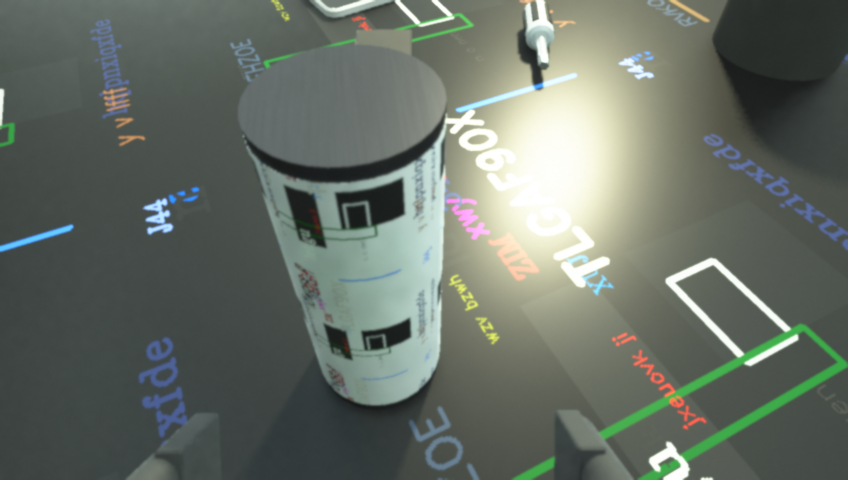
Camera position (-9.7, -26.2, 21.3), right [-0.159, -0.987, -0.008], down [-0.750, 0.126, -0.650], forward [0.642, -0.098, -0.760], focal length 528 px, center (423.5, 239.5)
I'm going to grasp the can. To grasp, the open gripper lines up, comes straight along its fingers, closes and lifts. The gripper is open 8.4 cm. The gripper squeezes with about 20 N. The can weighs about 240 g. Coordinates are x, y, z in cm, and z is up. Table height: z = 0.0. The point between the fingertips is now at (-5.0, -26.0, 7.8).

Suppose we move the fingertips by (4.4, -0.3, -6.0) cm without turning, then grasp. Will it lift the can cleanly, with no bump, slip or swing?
No.

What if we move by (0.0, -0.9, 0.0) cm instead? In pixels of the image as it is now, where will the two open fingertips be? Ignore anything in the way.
(258, 444) and (588, 441)
